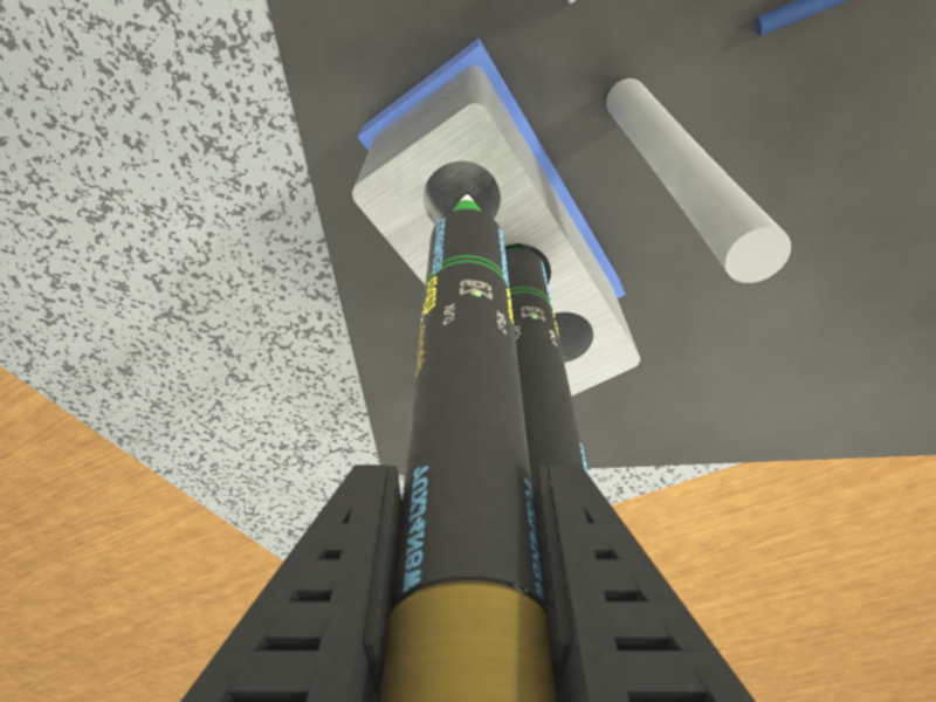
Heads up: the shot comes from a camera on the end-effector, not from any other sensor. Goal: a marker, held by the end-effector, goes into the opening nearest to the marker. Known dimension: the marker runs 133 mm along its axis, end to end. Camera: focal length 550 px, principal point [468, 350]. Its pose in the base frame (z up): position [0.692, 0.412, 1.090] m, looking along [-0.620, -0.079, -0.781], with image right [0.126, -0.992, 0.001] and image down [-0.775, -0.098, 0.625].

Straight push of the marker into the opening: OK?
Yes. It's lined up and straight, so guide it straight in.

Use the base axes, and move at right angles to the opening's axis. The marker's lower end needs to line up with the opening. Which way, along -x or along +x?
-x

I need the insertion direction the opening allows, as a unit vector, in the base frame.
[0.00, 0.00, -1.00]

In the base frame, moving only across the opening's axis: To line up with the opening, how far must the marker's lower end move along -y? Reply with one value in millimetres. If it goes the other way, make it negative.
-1.3

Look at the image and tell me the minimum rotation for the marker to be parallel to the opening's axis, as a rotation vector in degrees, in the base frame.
[0, 0, 0]

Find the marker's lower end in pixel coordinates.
[466, 198]

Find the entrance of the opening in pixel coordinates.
[461, 199]

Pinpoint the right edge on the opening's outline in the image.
[500, 200]

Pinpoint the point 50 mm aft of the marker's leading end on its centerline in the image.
[467, 293]

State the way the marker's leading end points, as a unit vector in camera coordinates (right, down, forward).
[0.00, -0.63, 0.78]

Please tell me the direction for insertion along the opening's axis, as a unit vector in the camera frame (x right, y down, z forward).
[0.00, -0.62, 0.78]

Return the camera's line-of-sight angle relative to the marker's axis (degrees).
23°

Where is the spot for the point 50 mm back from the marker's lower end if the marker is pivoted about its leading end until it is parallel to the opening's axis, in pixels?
[466, 292]

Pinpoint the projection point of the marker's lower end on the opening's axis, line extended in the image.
[461, 202]

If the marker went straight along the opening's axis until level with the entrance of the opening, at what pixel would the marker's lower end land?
[466, 195]
